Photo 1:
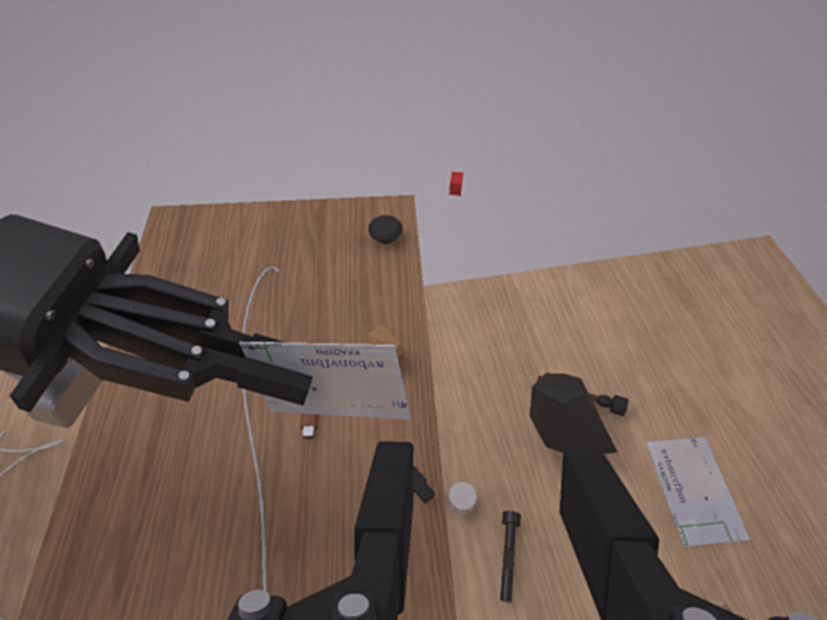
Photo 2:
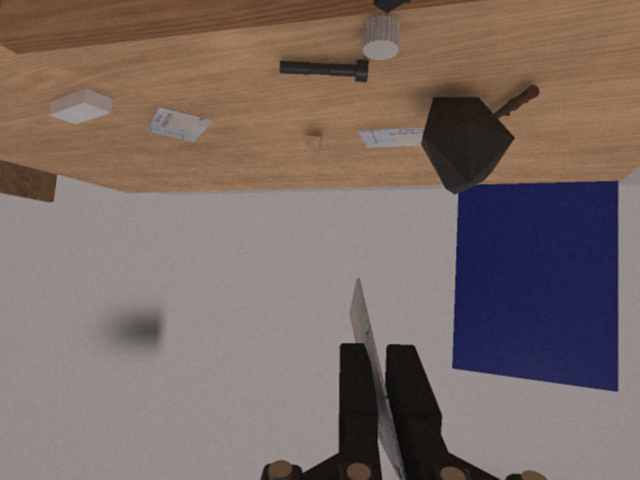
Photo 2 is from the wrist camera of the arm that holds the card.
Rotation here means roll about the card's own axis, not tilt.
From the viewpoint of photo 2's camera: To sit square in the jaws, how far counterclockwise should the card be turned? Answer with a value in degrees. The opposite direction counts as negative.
-13
